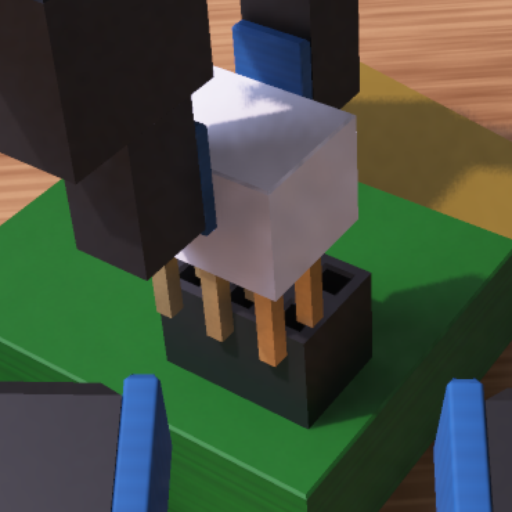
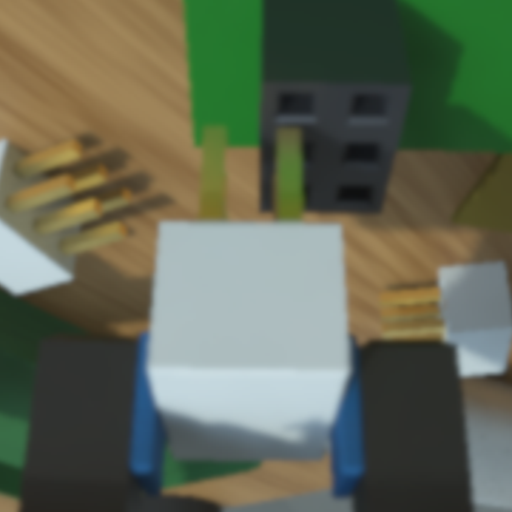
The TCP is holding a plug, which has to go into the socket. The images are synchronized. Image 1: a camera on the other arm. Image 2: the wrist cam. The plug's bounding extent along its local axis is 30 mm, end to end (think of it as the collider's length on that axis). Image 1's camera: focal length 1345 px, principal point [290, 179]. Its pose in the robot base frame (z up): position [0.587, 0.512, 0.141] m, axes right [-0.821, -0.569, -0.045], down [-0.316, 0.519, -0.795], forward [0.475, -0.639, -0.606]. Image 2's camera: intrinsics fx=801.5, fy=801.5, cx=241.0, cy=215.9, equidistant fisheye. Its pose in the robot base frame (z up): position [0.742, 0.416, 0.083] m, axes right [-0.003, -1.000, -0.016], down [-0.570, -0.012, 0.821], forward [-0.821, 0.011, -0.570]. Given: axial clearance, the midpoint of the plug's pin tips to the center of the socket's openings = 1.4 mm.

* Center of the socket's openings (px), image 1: [263, 274]
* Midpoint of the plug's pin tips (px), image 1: [239, 314]
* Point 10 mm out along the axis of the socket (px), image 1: [258, 215]
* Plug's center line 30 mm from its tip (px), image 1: [221, 117]
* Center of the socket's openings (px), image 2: [328, 155]
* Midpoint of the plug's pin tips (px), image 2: [251, 179]
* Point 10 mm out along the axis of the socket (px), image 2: [332, 226]
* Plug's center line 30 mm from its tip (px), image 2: [247, 423]
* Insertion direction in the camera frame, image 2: [0.02, -0.82, 0.57]
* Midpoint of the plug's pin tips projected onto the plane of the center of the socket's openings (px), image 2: [251, 169]
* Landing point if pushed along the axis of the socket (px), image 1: [240, 322]

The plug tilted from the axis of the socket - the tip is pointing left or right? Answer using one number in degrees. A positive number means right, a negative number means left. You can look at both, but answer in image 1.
0

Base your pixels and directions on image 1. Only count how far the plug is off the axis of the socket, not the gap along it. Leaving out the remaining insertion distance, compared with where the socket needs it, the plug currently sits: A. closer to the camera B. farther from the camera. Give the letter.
A

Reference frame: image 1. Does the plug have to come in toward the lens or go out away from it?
out

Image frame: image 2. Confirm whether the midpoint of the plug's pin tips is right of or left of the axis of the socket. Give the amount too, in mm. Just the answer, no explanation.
Left, 9.1 mm

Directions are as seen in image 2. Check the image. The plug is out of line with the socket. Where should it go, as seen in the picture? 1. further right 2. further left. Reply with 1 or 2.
1
